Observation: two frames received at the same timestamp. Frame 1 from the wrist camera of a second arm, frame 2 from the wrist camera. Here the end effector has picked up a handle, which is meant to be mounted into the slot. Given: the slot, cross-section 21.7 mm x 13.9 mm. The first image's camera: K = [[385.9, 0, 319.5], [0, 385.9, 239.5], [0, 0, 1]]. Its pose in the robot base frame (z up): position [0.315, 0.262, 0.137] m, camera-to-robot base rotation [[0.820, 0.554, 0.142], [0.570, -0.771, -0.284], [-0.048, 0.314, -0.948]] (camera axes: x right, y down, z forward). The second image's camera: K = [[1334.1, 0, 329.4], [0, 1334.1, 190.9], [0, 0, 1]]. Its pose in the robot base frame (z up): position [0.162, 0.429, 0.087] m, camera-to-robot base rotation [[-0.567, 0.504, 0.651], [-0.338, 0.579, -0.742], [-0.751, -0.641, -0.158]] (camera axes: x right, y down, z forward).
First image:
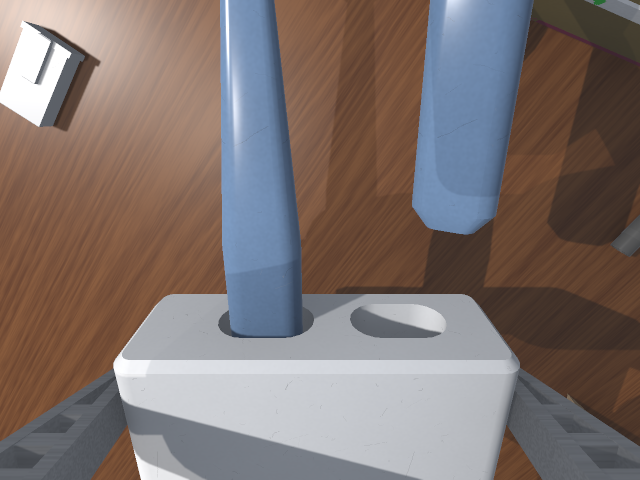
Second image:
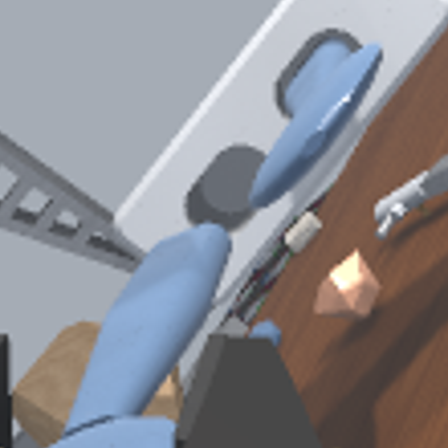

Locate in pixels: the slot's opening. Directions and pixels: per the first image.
[397, 319]
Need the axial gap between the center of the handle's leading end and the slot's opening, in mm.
22.2 mm
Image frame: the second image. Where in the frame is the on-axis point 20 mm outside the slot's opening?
[222, 209]
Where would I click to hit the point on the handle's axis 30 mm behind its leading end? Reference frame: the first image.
[470, 70]
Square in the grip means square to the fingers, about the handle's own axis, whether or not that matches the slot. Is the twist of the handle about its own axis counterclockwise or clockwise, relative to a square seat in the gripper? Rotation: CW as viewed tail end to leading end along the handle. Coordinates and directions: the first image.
counterclockwise
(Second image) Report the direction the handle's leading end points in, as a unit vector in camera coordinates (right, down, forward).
[0.00, -0.15, 0.99]
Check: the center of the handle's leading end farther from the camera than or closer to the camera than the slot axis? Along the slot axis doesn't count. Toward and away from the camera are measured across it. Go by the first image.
farther
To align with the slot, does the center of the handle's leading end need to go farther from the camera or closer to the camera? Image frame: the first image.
closer
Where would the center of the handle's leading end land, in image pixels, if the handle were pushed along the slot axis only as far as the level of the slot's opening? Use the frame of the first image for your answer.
[437, 319]
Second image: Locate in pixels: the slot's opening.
[229, 193]
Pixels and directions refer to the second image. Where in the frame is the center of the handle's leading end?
[192, 249]
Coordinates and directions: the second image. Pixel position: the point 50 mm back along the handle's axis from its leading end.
[158, 312]
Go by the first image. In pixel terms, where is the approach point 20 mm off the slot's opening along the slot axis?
[404, 238]
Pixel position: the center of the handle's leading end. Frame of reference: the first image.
[449, 227]
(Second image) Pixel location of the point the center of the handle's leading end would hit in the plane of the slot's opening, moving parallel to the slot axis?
[203, 228]
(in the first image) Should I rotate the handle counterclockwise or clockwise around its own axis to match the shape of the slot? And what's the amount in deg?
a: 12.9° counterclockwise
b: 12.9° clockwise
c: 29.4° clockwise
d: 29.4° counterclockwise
d
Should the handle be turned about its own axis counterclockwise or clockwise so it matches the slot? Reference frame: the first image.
counterclockwise
